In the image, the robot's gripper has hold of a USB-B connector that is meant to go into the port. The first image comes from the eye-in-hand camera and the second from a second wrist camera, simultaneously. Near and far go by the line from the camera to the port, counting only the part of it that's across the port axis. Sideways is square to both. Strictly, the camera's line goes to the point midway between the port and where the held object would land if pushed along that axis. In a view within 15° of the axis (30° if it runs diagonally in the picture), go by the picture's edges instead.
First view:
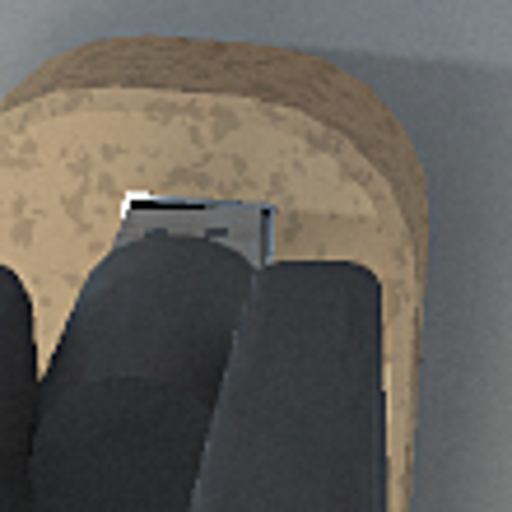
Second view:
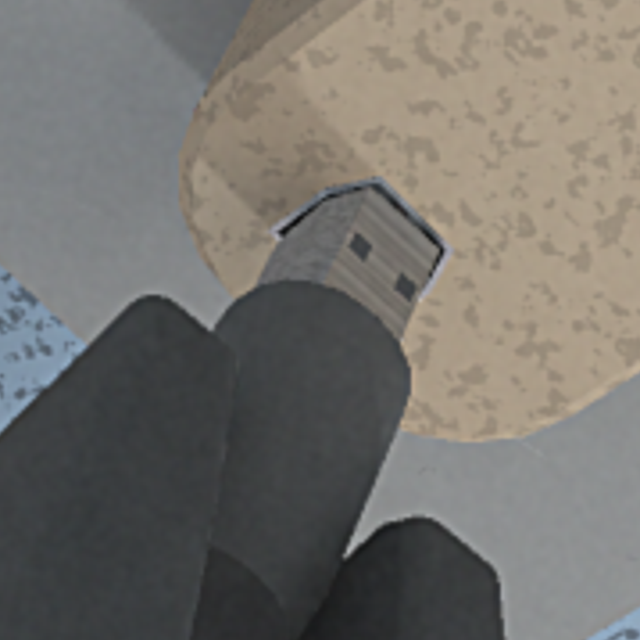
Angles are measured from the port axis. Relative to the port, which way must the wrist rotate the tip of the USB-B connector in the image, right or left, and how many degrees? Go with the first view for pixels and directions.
Right, 2 degrees

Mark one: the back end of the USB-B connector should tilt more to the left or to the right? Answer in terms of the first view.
left

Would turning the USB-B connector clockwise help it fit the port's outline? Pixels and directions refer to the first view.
Yes.

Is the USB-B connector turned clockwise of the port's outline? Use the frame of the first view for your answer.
No.
